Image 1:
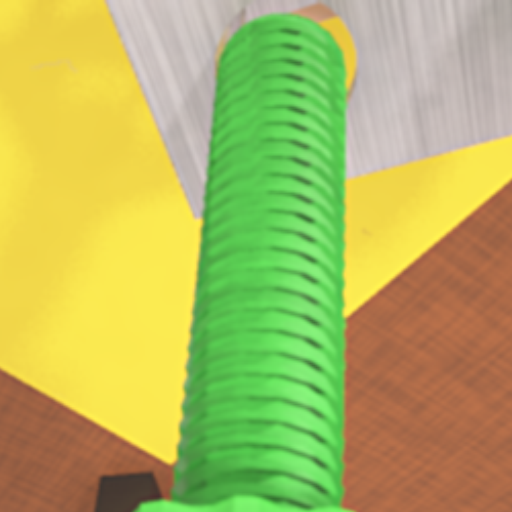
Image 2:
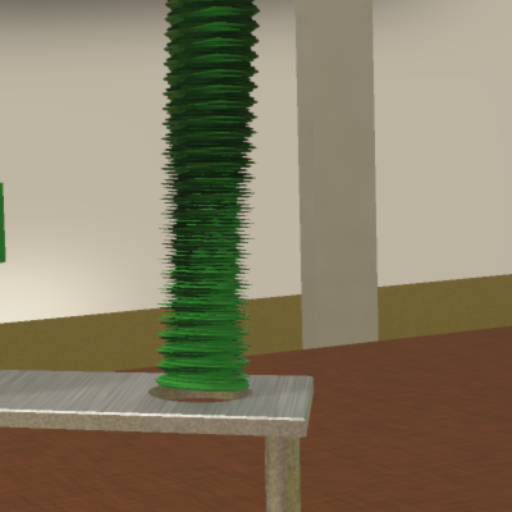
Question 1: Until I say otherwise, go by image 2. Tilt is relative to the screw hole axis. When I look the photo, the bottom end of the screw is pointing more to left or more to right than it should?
left

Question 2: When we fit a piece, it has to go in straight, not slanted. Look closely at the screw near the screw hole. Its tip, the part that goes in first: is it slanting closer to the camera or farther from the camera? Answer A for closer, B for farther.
A

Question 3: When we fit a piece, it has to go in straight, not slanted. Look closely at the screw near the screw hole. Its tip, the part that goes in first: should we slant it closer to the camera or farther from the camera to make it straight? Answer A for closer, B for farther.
B
